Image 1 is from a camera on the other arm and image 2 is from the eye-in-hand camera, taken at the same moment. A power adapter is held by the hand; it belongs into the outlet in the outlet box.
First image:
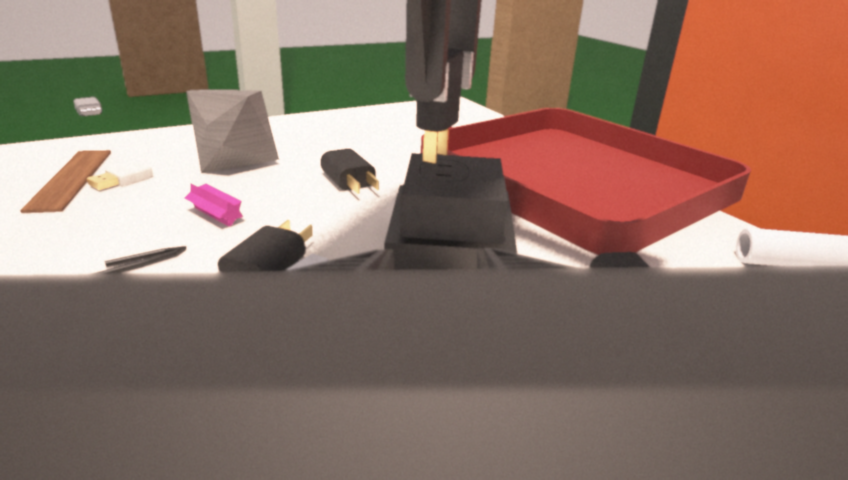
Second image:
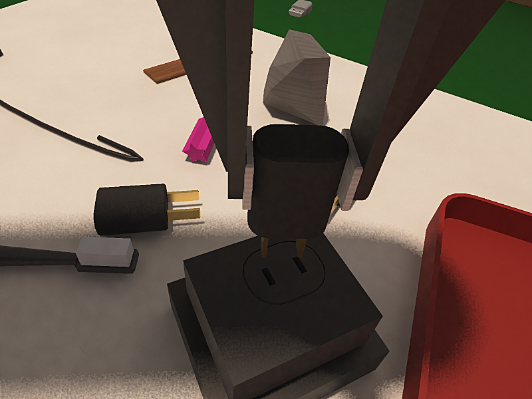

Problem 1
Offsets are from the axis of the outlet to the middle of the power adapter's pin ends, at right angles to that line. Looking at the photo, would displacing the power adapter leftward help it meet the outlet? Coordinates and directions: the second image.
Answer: No
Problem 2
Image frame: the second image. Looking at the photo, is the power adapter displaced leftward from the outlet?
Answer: Yes
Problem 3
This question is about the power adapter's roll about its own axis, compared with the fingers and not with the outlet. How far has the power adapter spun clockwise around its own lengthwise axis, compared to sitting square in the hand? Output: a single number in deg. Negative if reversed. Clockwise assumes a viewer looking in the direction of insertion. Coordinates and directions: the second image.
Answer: 0
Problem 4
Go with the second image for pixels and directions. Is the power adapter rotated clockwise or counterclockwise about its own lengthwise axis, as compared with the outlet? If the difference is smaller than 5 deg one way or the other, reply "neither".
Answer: Clockwise
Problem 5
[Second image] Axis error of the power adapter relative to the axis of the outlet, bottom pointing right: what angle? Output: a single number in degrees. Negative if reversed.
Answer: 0
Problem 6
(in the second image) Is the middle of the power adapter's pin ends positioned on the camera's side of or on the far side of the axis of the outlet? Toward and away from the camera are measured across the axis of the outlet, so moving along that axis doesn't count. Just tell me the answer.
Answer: Far side
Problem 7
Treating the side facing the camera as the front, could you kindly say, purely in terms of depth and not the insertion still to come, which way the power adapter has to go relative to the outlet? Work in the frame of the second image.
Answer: Toward the front
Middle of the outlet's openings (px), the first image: (444, 170)
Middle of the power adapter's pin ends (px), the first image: (435, 157)
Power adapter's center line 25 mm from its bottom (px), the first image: (438, 106)
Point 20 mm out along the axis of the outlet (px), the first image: (446, 130)
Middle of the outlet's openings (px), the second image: (284, 270)
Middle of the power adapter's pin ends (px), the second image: (281, 250)
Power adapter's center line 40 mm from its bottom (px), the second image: (296, 166)
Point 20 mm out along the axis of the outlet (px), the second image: (291, 236)
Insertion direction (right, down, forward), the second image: [-0.08, 0.69, 0.72]
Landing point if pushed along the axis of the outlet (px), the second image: (279, 260)
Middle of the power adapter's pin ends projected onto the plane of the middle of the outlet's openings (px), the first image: (434, 169)
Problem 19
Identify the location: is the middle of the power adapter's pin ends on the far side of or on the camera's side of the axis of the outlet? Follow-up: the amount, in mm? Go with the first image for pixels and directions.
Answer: Far side, 0.3 mm
